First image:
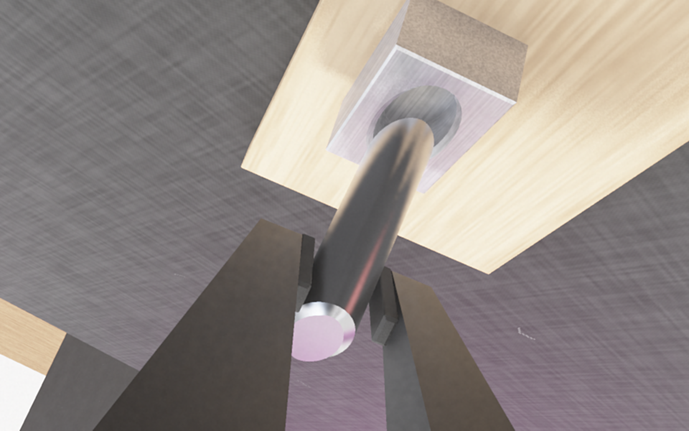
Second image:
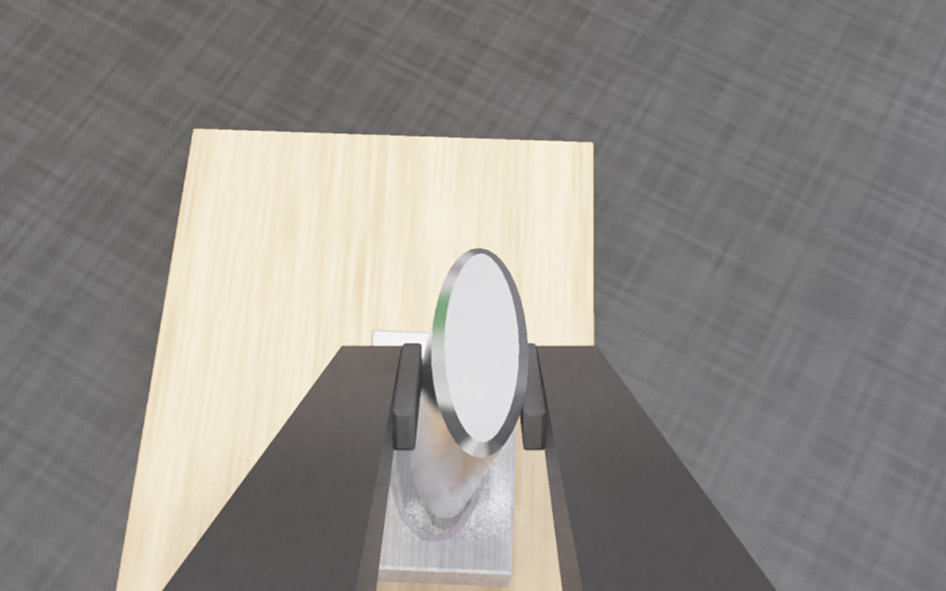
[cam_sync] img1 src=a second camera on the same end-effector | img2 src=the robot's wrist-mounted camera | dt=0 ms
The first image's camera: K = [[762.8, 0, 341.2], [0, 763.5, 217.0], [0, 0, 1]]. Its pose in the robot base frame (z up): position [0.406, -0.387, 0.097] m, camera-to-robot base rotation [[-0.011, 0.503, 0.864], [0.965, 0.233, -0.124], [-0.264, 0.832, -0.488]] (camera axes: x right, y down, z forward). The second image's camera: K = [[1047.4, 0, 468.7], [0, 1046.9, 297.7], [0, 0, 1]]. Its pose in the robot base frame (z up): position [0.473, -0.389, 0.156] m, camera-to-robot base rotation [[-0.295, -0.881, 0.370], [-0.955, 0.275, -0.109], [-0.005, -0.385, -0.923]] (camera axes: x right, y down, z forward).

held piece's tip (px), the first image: (399, 151)
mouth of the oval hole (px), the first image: (411, 130)
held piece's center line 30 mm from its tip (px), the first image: (329, 302)
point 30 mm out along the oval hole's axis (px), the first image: (367, 287)
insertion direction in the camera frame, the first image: [0.26, -0.83, 0.49]
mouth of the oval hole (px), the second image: (438, 445)
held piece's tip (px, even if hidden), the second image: (445, 435)
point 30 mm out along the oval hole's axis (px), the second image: (429, 374)
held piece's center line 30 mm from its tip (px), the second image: (473, 364)
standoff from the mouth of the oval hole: 4.9 mm
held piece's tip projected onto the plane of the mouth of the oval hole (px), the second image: (446, 444)
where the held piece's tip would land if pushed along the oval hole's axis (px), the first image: (405, 128)
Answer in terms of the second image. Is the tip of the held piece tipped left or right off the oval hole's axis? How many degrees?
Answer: left, 7 degrees
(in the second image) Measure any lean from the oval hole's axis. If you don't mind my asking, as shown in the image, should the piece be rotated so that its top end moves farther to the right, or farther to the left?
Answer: Its top end should move 7° farther to the left.
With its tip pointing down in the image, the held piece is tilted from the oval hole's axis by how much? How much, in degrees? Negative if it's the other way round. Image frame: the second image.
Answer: -1
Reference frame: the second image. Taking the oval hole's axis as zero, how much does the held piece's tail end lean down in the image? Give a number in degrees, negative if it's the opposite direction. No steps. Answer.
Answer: 1
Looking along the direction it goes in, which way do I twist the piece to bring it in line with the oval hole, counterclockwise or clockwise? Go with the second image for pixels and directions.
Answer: Twist it 2° clockwise.
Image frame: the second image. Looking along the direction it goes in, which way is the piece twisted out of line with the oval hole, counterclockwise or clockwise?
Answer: It's twisted 2° counterclockwise out of line.
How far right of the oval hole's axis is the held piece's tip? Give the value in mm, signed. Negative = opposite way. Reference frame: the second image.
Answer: 1.0
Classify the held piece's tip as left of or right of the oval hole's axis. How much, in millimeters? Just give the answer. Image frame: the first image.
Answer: left, 1.0 mm
